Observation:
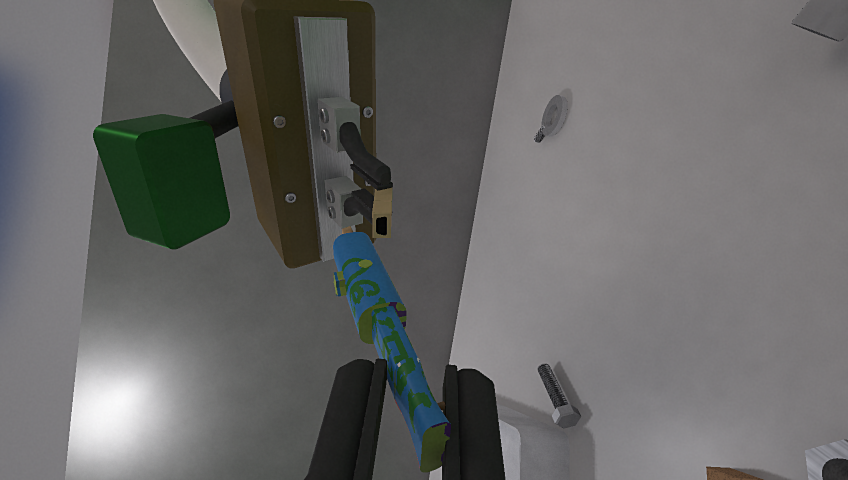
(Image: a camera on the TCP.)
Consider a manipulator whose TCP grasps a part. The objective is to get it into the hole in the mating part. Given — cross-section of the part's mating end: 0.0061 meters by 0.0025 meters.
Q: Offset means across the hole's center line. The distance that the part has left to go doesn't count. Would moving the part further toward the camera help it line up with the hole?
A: No

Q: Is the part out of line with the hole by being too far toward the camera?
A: Yes

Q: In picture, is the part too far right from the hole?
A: No

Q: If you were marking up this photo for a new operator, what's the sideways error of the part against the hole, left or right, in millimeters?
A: Left, 9.6 mm

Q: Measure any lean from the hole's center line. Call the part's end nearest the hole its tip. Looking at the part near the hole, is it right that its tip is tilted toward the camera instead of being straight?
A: No

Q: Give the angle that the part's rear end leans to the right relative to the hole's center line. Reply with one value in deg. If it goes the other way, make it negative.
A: 17

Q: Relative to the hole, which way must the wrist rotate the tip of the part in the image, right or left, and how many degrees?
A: Right, 17 degrees
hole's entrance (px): [381, 226]
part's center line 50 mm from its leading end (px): [407, 382]
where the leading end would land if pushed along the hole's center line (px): [354, 203]
